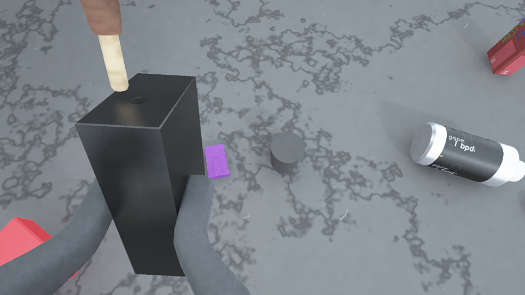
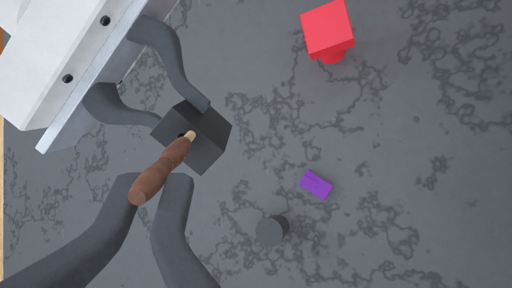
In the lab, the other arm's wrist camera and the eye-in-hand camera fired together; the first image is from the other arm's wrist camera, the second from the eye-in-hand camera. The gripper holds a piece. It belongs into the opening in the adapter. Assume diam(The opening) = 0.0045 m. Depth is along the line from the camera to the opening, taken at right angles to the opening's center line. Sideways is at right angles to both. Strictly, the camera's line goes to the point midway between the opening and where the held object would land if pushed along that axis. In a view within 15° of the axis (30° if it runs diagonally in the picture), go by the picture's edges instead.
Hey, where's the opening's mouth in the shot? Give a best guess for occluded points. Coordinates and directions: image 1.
[139, 100]

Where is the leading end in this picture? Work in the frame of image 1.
[120, 88]

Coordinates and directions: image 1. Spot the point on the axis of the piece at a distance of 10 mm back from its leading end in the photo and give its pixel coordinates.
[111, 47]

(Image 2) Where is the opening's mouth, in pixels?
[182, 137]

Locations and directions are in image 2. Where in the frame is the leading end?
[191, 134]

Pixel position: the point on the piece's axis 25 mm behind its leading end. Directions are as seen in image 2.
[175, 153]

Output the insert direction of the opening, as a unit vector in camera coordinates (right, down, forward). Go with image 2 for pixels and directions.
[-0.02, -0.31, 0.95]

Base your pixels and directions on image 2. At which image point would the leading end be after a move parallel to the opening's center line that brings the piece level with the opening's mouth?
[192, 133]

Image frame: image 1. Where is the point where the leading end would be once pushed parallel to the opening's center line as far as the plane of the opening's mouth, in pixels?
[122, 95]

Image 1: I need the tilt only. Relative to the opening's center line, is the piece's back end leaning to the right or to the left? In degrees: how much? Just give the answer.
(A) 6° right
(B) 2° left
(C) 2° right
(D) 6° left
C

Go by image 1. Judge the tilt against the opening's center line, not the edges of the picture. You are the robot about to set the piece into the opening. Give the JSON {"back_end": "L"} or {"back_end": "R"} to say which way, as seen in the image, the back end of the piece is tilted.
{"back_end": "R"}

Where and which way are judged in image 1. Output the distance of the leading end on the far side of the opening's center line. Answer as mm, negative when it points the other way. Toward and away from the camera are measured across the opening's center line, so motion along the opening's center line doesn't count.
4.3

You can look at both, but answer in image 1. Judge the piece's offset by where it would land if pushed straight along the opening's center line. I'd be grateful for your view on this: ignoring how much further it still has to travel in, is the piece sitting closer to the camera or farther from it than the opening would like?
farther
